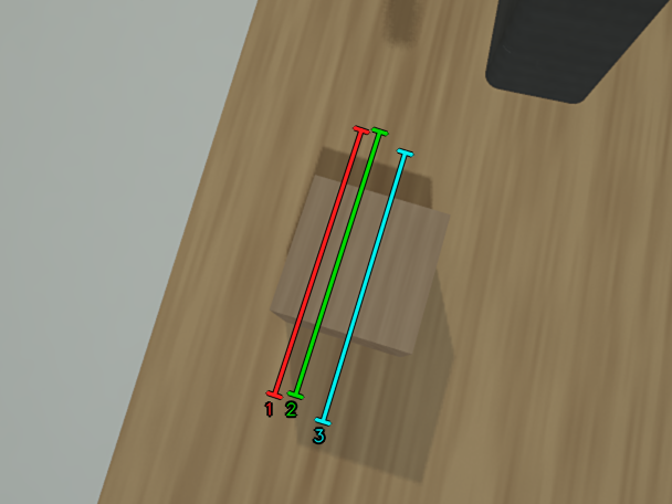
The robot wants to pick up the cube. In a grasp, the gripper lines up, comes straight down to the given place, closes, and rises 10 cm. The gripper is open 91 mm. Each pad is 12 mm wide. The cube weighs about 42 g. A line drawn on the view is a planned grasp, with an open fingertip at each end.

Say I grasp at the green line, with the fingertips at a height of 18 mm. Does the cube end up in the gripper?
Yes.
